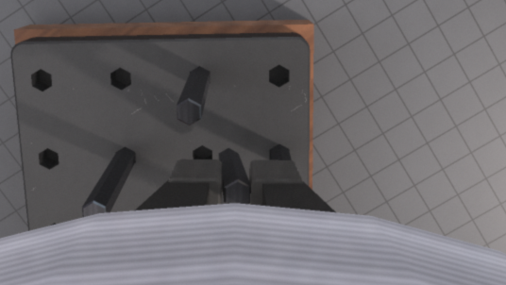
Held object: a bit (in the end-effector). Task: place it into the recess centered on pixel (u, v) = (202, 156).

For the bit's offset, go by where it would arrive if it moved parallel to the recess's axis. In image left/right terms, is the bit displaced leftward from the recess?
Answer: No
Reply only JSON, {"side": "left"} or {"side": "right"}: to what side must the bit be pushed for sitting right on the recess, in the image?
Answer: {"side": "left"}
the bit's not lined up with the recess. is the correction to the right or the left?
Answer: to the left
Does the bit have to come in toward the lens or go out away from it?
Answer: out
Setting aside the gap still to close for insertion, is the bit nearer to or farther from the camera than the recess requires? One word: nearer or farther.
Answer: nearer
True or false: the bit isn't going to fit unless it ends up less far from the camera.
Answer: False
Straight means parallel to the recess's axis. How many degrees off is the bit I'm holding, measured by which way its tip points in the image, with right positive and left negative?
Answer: -2°
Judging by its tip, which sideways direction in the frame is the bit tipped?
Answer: Left
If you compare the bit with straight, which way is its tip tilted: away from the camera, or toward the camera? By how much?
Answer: Away from the camera, 10 degrees
